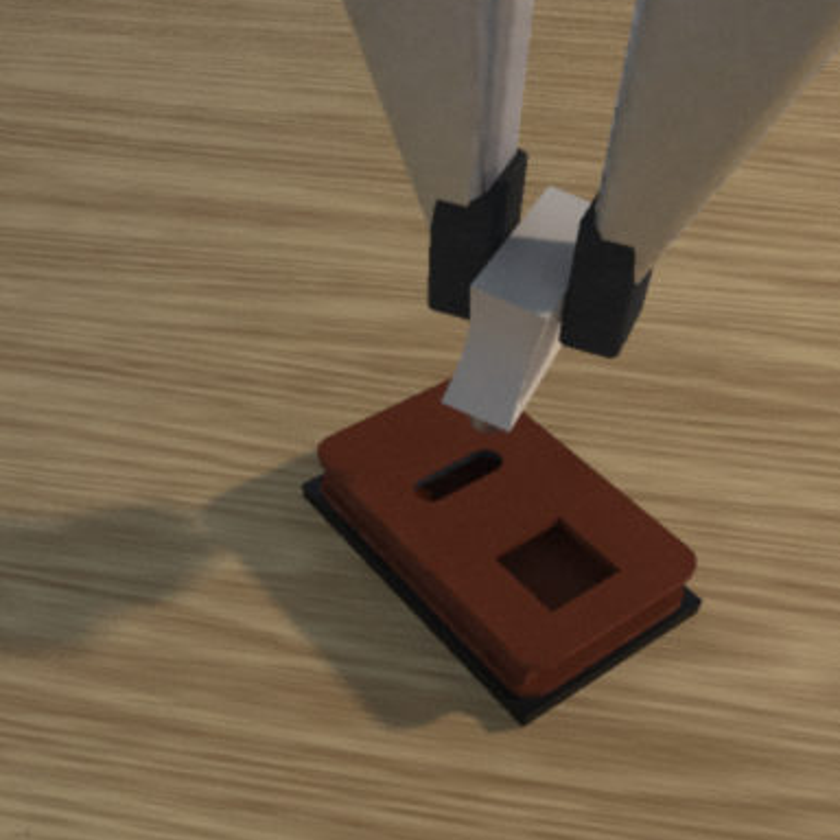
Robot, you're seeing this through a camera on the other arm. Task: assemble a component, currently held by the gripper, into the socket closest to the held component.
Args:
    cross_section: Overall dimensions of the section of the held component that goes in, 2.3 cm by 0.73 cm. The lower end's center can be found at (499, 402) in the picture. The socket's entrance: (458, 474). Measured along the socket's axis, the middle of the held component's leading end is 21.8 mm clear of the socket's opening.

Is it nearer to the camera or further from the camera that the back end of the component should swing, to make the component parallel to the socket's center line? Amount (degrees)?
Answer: Nearer, 2 deg

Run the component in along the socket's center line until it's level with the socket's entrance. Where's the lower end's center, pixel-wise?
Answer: (488, 485)

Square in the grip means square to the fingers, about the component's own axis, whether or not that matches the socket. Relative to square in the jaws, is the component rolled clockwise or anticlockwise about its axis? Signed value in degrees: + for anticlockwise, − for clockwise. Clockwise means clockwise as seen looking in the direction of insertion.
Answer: 0

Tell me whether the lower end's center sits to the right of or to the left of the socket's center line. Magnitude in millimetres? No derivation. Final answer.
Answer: Right, 7 mm

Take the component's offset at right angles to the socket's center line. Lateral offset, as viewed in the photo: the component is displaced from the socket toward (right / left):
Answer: Right

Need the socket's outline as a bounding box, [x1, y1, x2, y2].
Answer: [414, 449, 502, 501]

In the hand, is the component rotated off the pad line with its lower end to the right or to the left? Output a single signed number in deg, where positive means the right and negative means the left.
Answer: -8

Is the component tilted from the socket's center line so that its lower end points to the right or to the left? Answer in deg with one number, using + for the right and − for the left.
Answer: -9

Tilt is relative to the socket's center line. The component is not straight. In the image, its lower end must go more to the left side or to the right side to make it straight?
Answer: right

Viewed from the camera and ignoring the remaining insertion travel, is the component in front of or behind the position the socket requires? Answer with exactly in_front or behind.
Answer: in_front

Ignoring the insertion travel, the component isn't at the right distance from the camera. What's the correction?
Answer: Move it farther from the camera.

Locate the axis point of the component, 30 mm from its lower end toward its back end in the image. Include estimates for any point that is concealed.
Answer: (547, 252)

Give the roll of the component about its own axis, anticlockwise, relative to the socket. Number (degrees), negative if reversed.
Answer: +30

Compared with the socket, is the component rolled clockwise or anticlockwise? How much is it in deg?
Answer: Anticlockwise, 30 deg

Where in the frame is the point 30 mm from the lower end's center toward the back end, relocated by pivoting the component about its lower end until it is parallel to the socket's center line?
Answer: (518, 251)

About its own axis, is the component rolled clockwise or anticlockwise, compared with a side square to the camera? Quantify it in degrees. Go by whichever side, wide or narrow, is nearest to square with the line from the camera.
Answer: Clockwise, 9 deg

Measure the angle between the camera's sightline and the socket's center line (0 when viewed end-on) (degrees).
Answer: 48 deg
